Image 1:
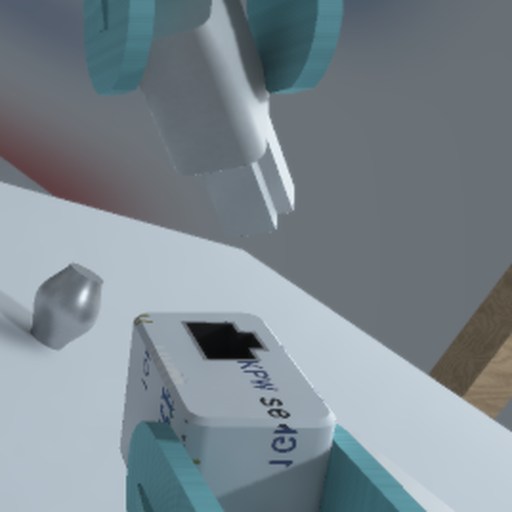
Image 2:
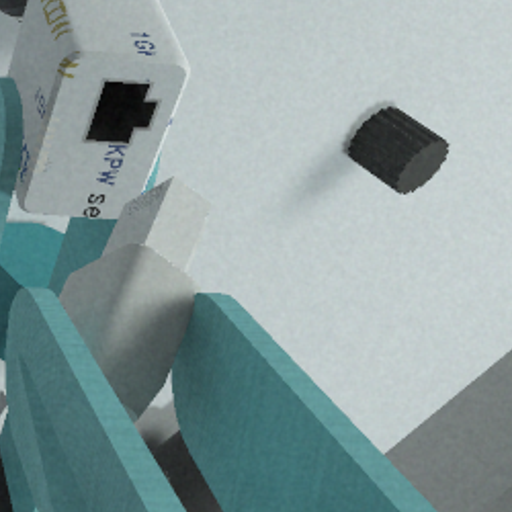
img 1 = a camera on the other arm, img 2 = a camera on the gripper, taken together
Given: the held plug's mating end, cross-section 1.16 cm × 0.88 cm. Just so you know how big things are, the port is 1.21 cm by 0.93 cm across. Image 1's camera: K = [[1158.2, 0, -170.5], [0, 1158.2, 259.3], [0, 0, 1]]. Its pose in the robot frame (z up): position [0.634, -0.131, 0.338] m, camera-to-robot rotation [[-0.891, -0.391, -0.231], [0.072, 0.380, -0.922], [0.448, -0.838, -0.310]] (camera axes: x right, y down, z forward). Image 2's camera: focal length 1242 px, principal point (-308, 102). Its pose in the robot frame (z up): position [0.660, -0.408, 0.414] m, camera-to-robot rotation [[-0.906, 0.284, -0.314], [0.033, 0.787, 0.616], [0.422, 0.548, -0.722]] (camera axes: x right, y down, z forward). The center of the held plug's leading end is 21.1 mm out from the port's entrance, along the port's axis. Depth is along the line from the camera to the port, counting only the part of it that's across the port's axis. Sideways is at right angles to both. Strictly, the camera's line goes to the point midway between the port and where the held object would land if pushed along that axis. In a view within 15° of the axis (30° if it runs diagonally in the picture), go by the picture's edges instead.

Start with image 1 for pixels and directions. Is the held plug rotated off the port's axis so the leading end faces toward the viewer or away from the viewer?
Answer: Away
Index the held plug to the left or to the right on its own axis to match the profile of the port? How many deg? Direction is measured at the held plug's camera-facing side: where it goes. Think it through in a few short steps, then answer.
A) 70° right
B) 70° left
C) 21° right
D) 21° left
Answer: Across its leading end, its midline runs from (222, 212) to (286, 202)
Matched to the port, that would run from (224, 220) to (284, 194)
So it's rolled about 21° to the left
So: C
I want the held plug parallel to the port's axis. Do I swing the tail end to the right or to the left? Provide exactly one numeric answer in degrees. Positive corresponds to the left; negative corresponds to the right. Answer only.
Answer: -21
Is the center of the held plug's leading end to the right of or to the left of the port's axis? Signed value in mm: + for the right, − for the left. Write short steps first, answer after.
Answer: Leading end at (254, 207), port at (219, 340)
Gap along the axis ≈ 21.1 mm
Pushed straight in, it lands at (234, 340)
Its miss has a component of 15.0 px to the right
Scale that way ≈ 7.06 px/mm
Offset = 15.0 / 7.06 = 2.1 mm
So: 2.1
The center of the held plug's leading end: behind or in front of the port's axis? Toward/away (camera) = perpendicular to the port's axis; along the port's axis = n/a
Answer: Behind
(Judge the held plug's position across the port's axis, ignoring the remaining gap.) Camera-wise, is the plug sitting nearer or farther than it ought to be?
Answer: farther
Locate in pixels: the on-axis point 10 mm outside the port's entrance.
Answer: (228, 279)
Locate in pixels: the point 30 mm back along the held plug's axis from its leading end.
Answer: (190, 42)
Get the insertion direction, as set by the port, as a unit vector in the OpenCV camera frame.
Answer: [0.00, 0.92, 0.38]
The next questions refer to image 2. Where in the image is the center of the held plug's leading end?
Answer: (167, 202)
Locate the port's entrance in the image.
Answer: (117, 112)
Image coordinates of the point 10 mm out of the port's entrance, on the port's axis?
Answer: (132, 153)
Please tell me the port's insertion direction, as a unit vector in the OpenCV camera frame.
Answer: [0.03, -0.62, 0.79]
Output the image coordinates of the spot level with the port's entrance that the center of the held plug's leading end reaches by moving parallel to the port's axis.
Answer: (132, 112)
